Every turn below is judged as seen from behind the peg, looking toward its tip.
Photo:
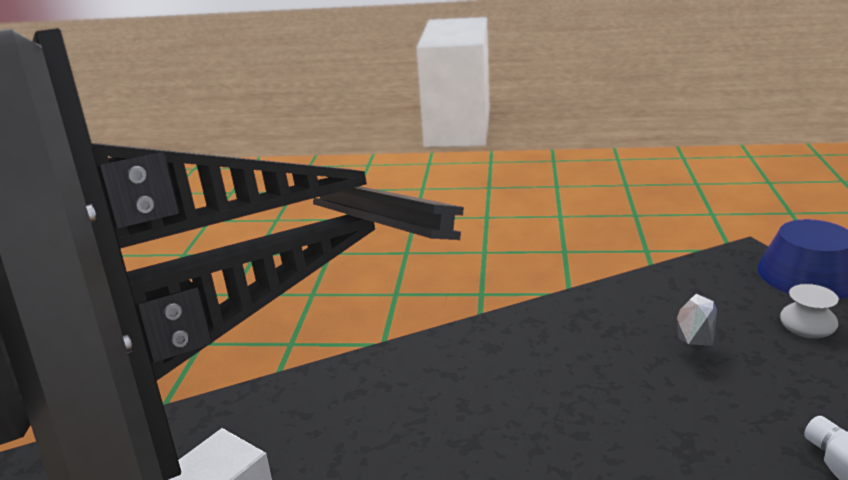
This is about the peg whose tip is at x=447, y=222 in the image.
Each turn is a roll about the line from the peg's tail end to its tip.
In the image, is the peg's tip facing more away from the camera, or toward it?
toward
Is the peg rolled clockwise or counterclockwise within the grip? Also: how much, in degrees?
counterclockwise, 18°
